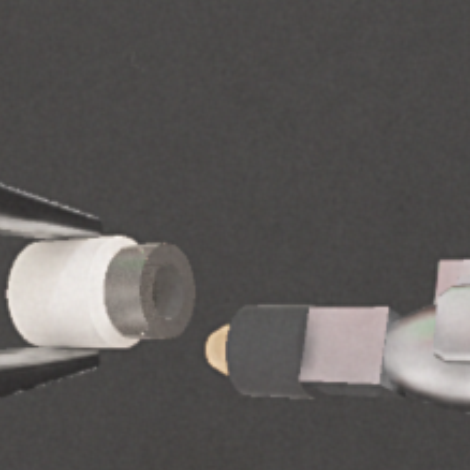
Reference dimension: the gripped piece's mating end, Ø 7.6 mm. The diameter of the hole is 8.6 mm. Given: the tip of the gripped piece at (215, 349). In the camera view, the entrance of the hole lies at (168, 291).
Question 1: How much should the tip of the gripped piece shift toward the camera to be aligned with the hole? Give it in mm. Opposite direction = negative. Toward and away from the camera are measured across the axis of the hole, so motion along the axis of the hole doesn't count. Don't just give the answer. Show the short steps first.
Tip at (215, 349), hole at (168, 291)
Gap along the axis ≈ 5.9 mm
Pushed straight in, it lands at (183, 348)
Its miss has a component of 15.2 px away from the camera
Scale that way ≈ 3.62 px/mm
Offset = 15.2 / 3.62 = 4.2 mm
Final answer: 4.2
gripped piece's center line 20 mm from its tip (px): (333, 352)
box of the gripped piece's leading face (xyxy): [206, 333, 224, 365]
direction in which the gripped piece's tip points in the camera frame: [-0.76, -0.01, 0.65]
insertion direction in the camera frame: [-0.77, 0.00, 0.64]
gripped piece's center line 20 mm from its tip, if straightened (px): (335, 351)
